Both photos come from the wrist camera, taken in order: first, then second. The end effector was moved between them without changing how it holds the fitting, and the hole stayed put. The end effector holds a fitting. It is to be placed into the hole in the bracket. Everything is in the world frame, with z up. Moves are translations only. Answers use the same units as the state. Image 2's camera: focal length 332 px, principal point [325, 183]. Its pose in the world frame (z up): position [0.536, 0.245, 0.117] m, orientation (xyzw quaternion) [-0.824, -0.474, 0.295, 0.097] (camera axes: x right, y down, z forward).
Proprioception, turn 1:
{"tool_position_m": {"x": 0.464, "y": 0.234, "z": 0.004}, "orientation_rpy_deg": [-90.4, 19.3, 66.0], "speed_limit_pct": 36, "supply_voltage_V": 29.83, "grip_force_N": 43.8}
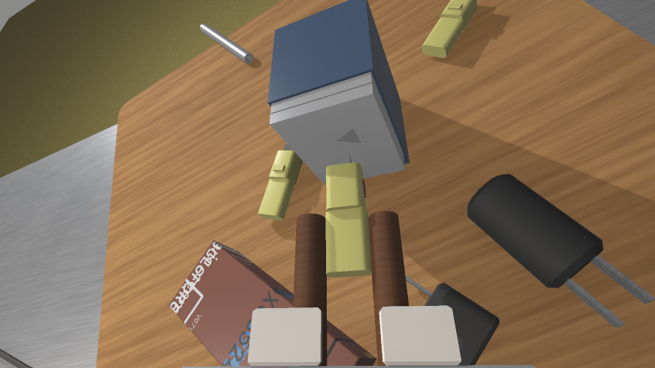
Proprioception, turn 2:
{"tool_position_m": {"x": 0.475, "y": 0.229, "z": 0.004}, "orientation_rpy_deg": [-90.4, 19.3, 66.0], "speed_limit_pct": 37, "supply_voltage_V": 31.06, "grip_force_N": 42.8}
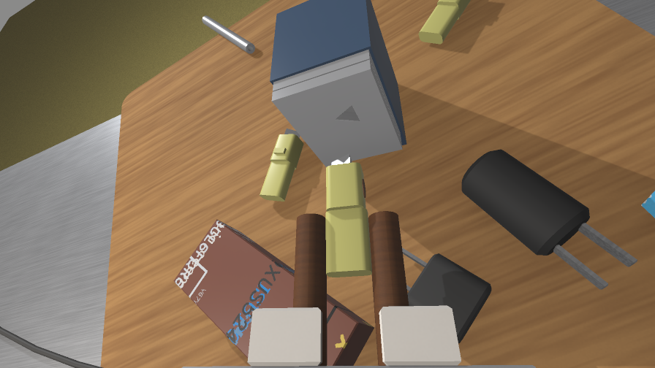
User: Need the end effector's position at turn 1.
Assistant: {"x": 0.464, "y": 0.234, "z": 0.004}
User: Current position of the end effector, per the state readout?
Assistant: {"x": 0.475, "y": 0.229, "z": 0.004}
